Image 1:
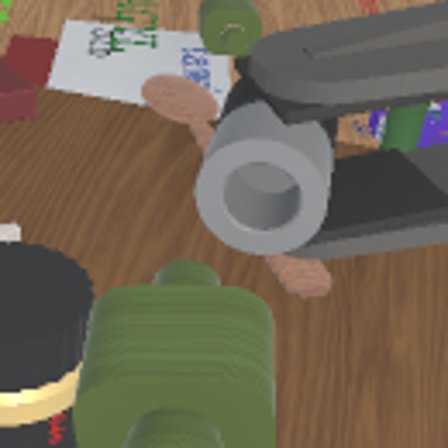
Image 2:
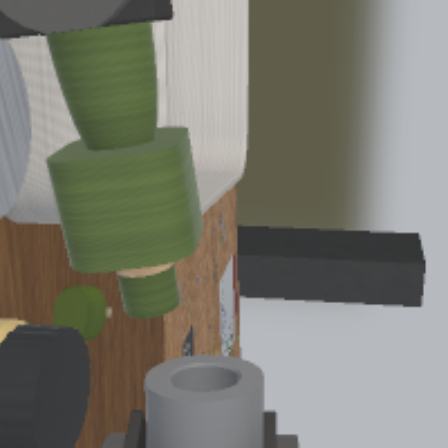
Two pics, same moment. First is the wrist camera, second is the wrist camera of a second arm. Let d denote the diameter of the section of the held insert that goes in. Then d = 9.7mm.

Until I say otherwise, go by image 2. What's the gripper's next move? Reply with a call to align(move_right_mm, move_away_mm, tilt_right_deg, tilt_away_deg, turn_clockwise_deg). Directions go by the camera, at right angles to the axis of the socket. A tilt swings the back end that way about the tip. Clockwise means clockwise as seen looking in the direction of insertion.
align(8.3, -10.7, 8, 6, 0)
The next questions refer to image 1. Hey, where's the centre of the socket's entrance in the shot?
[260, 199]
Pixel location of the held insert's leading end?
[187, 283]
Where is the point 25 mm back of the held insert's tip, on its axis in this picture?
[177, 416]
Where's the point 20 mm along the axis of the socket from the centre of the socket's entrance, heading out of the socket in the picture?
[241, 276]
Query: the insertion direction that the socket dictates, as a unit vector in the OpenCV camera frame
[0.14, -0.56, 0.82]
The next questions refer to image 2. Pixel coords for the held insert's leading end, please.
[153, 306]
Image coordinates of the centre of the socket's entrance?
[204, 376]
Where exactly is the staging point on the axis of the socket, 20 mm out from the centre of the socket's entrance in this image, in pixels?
[203, 256]
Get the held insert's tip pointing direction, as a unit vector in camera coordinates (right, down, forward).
[0.11, 0.93, 0.36]
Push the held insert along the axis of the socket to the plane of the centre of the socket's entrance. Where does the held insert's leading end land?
[154, 354]
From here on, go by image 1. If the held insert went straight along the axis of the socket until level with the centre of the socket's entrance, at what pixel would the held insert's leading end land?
[198, 250]
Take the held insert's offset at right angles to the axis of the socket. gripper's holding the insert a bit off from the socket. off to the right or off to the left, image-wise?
to the left
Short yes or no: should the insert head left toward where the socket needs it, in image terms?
No
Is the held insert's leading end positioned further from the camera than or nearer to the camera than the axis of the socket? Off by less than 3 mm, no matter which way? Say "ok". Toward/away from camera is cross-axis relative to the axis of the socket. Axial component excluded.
Further
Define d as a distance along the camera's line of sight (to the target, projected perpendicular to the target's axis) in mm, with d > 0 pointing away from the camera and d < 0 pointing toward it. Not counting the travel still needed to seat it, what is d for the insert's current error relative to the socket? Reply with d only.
11.7
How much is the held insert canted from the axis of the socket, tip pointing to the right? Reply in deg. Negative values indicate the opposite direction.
-9
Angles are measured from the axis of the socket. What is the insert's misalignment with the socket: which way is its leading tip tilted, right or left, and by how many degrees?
Left, 9 degrees
